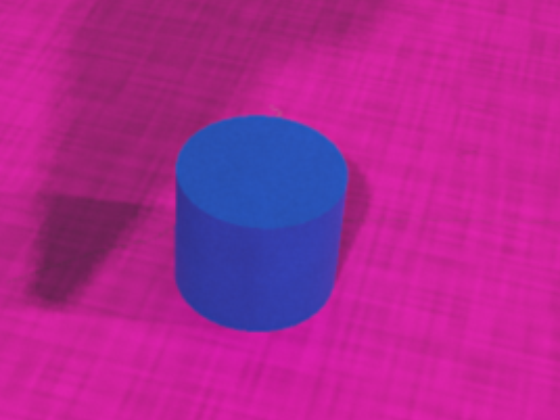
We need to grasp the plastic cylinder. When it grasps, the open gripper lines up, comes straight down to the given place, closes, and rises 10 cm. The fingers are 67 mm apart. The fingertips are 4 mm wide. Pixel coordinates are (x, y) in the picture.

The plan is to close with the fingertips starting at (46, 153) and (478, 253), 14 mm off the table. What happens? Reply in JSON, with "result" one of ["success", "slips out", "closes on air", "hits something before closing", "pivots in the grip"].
{"result": "success"}
